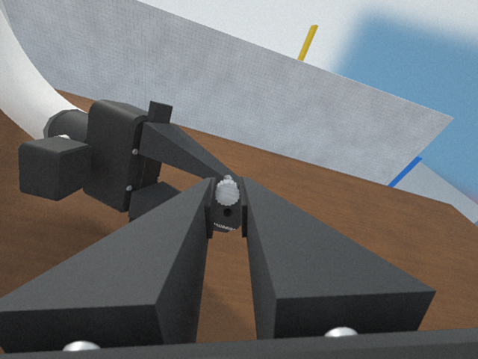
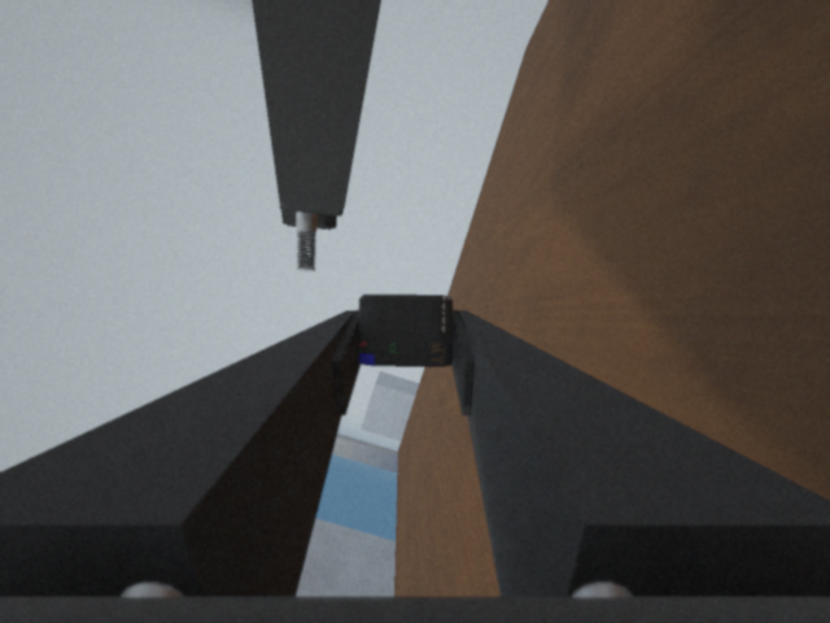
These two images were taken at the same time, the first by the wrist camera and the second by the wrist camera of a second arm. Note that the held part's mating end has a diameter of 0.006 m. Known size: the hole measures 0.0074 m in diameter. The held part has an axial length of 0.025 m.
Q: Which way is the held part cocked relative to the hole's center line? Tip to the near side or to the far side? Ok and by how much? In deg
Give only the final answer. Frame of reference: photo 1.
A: 0 deg

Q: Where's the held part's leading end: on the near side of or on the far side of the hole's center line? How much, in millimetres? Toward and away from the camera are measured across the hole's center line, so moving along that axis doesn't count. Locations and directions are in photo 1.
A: 31 mm to the near side

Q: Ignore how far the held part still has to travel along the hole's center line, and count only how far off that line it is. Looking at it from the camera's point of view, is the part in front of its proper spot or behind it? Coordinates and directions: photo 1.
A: front

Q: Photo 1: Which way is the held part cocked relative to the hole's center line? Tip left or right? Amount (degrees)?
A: 0 deg
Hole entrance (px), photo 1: [227, 213]
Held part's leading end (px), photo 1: [227, 178]
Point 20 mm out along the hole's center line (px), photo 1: [227, 228]
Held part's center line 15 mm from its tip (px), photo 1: [227, 187]
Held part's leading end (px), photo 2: [306, 270]
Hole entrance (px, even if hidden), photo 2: [406, 295]
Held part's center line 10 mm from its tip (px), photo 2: [306, 237]
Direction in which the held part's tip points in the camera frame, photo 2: [-0.01, 1.00, 0.00]
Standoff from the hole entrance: 7 mm
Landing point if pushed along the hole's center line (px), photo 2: [305, 292]
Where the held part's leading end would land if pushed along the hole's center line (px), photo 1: [227, 175]

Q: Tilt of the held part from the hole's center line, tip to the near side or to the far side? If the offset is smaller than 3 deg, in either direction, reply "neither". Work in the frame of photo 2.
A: neither

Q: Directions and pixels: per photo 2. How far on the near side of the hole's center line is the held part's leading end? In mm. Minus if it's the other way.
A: 4

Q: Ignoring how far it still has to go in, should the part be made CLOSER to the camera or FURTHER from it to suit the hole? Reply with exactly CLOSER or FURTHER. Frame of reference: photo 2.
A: FURTHER
